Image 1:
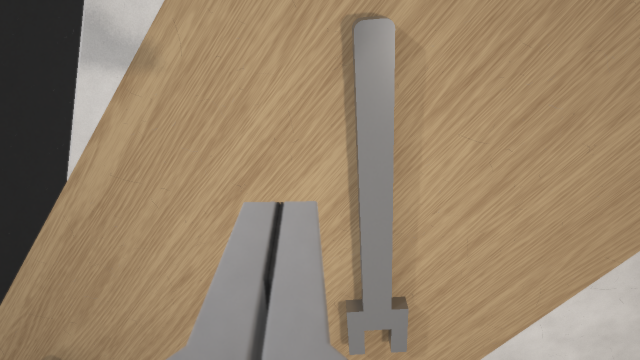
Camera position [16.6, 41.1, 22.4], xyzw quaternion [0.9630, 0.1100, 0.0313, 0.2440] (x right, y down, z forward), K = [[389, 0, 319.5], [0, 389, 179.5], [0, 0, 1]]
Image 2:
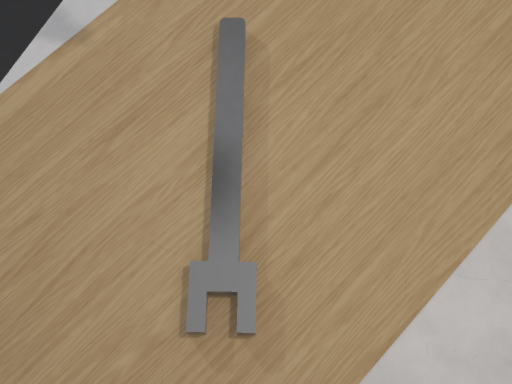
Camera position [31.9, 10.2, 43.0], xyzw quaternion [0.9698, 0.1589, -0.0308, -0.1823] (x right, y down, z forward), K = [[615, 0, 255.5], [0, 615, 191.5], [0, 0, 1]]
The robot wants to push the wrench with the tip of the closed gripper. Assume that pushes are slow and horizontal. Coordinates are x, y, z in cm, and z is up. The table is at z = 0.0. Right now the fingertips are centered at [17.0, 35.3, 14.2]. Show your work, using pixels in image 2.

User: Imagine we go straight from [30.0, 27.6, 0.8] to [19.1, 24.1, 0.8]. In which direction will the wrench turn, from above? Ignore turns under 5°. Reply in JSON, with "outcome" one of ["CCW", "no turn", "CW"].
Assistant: Center of mass: [227, 176]
Path: [307, 184] to [153, 182]
Looking along the push, its line passes 0.6 cm left of the center of mass.
Pushing on the left turns it clockwise.
Answer: {"outcome": "CW"}
